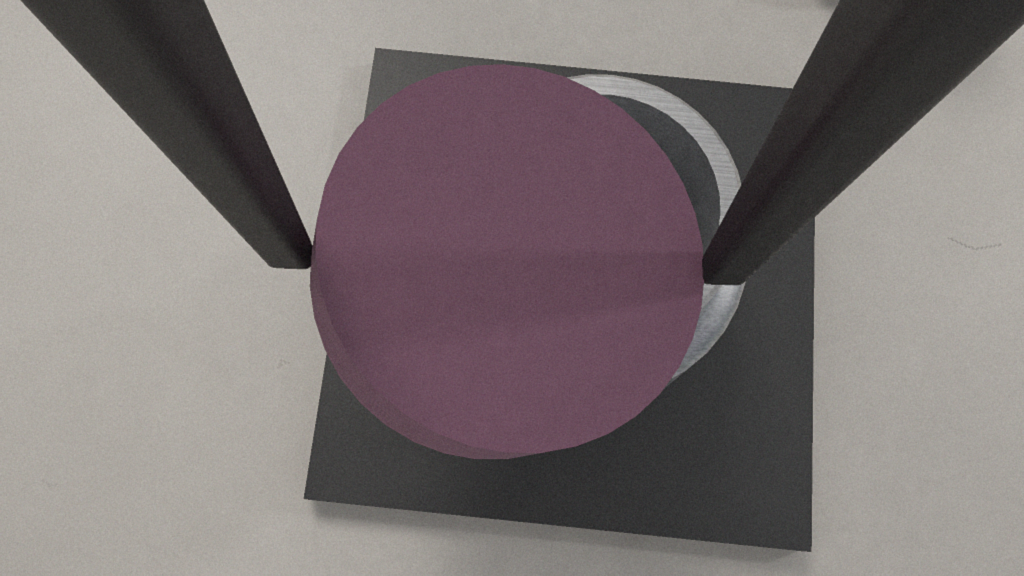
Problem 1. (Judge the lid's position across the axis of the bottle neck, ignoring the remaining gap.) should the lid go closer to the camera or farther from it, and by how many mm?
farther from the camera, 19.5 mm
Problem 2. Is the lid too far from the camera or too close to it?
Too close to the camera, by 19.5 mm.
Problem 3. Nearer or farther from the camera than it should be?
nearer
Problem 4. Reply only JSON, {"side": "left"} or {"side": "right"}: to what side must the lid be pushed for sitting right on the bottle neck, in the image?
{"side": "right"}
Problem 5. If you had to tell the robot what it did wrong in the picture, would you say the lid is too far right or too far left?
I'd say it's too far left.
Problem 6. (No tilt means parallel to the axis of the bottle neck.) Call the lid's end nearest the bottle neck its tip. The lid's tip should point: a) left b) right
b
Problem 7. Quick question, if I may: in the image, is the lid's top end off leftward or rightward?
It is off 14° rightward.
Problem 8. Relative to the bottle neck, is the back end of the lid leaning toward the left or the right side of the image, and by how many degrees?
Toward the right side, 14 degrees
